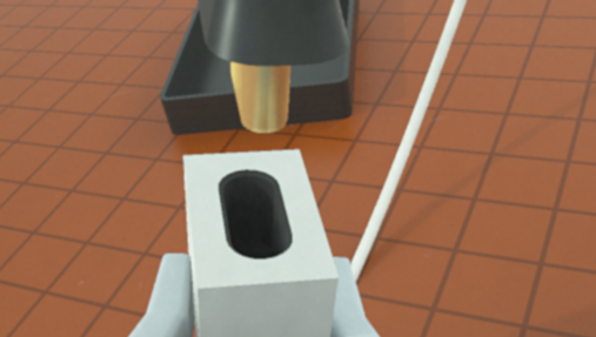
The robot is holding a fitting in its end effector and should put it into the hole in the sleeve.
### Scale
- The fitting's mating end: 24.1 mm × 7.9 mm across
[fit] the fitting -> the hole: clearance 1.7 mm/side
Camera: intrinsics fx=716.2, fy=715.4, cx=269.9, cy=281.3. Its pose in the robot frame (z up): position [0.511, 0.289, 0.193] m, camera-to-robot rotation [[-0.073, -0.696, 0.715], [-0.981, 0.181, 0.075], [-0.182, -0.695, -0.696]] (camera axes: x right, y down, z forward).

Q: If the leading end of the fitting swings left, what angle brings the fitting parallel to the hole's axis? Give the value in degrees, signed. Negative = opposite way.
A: 0.0
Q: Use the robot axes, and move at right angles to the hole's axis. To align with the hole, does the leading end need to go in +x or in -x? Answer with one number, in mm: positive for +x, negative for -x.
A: 0.6
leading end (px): [257, 98]
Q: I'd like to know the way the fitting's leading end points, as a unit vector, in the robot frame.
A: [0.00, 0.22, -0.98]
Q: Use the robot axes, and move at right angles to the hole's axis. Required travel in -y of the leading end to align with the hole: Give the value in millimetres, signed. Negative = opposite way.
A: -0.1
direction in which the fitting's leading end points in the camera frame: [-0.04, 0.72, 0.69]
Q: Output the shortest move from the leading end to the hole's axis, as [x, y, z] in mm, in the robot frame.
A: [0.6, 0.1, 0.0]
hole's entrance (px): [254, 211]
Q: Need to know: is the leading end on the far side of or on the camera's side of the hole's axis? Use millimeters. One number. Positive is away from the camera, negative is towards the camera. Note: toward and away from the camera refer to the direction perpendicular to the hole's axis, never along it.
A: -0.6
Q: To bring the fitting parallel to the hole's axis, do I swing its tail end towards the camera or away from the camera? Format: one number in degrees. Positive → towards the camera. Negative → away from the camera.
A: 0.1
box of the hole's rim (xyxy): [222, 172, 287, 255]
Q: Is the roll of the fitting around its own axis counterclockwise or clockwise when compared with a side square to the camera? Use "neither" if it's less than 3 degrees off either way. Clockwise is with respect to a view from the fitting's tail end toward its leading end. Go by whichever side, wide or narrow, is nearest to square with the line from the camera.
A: counterclockwise
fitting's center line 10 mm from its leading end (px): [259, 44]
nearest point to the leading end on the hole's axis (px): [257, 96]
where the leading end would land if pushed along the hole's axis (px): [254, 213]
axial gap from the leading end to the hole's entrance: 26.2 mm
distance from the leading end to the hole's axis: 0.6 mm
